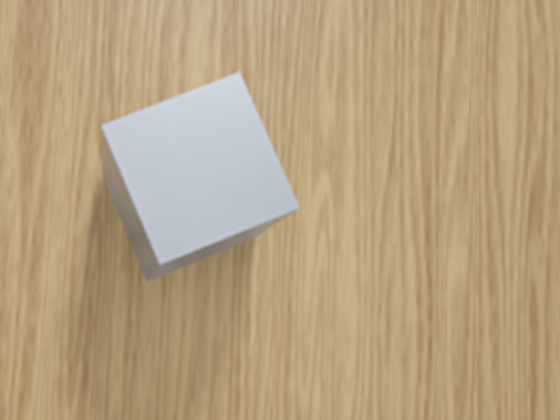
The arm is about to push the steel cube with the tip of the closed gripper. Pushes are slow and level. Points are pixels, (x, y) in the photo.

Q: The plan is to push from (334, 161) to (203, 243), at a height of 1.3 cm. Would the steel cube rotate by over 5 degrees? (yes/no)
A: yes

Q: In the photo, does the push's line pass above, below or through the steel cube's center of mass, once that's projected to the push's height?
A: Below it

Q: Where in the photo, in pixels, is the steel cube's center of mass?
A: (188, 188)

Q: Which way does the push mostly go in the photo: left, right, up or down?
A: left
